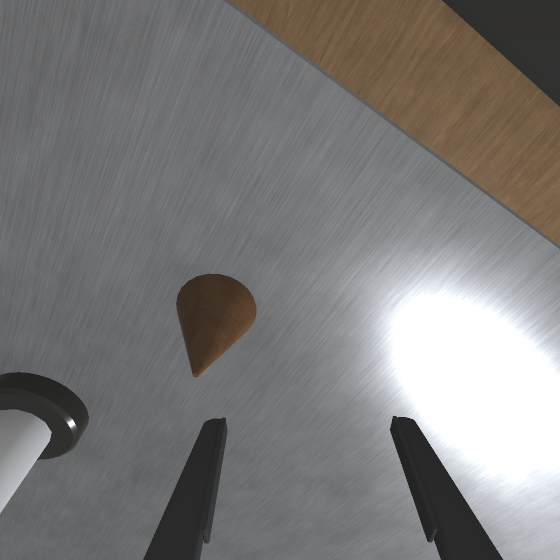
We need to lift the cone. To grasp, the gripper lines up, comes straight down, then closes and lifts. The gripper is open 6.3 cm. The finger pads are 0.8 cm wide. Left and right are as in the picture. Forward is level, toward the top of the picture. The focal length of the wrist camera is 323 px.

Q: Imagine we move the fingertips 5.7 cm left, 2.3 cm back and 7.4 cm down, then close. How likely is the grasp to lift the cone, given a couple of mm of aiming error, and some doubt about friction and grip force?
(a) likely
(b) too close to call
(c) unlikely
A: a
